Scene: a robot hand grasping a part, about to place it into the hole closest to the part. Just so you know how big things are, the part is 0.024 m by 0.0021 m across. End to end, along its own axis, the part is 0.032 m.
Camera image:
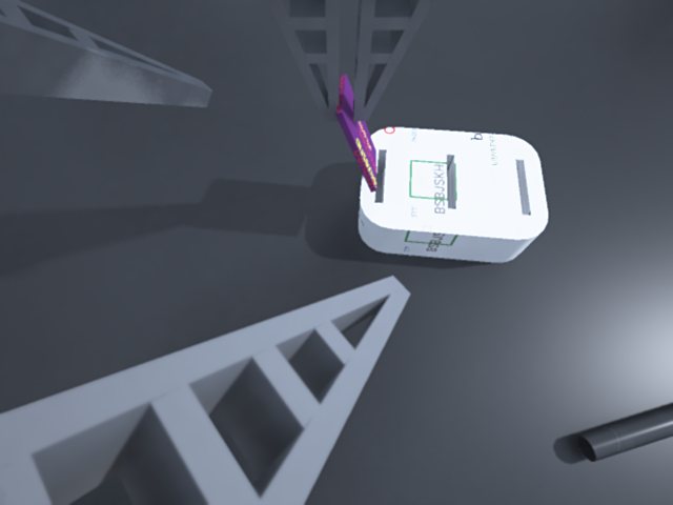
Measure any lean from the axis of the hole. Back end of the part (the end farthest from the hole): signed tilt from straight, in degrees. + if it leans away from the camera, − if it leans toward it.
12°

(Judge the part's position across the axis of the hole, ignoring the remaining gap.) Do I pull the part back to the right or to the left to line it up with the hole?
right

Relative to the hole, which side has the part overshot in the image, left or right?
Left

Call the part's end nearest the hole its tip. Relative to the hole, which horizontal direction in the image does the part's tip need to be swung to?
Left

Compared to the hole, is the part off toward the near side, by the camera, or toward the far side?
Toward the near side, 1.4 mm.

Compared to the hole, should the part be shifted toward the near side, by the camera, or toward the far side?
Toward the far side, 1.4 mm.

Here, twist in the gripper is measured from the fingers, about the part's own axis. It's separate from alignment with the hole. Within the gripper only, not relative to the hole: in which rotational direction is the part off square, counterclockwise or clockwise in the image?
Clockwise

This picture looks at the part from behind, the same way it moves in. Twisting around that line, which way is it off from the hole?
Counterclockwise.

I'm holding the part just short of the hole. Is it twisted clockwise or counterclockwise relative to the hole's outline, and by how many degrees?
Counterclockwise, 6 degrees.

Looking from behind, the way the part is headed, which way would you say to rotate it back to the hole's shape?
Clockwise.
